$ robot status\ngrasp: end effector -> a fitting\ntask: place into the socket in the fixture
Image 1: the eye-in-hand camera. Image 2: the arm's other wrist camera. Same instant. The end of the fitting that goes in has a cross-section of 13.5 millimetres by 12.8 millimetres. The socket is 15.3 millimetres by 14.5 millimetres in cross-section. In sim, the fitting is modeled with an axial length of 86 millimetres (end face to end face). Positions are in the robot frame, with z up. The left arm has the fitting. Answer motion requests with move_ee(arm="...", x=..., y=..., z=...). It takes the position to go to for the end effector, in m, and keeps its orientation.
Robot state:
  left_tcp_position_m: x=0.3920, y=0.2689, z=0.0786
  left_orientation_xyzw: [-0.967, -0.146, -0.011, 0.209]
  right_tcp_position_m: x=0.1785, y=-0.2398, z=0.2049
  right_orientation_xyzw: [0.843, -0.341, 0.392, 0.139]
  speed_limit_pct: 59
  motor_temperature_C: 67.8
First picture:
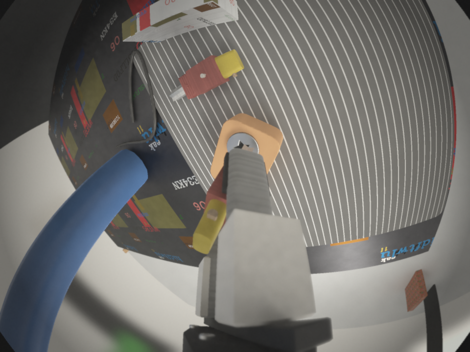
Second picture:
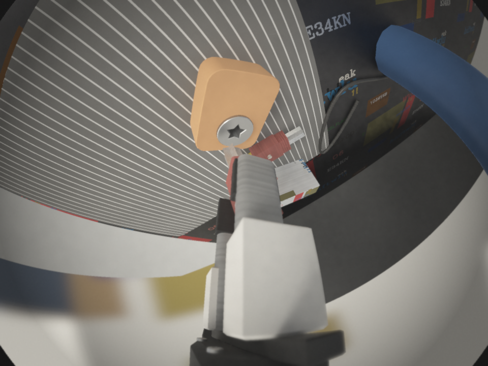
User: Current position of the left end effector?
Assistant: x=0.3920, y=0.2689, z=0.0786
